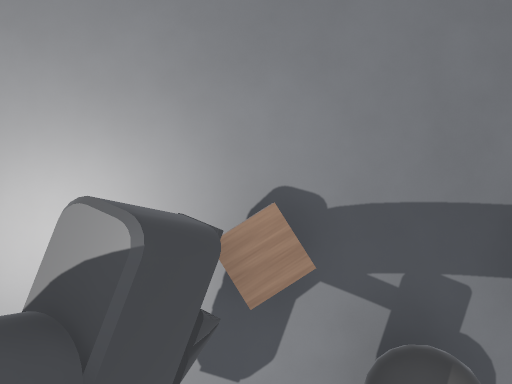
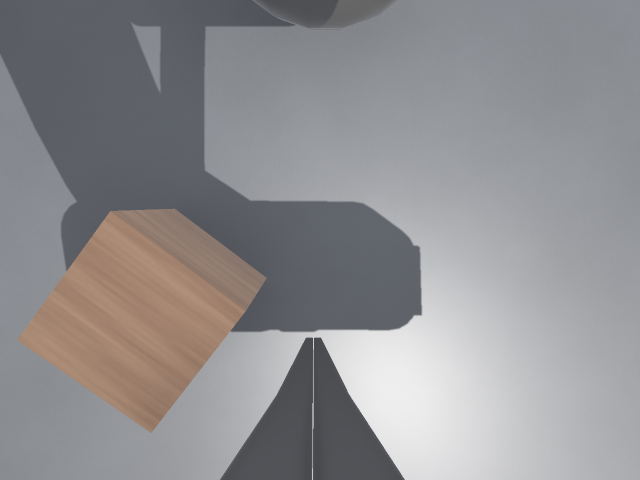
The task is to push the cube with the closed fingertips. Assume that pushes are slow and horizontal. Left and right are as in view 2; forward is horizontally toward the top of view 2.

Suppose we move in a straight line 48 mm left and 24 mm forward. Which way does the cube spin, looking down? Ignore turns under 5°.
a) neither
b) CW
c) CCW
c

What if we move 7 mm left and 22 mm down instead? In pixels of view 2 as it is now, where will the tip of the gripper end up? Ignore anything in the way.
[294, 329]

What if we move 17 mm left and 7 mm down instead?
[265, 344]

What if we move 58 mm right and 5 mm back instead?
[488, 365]
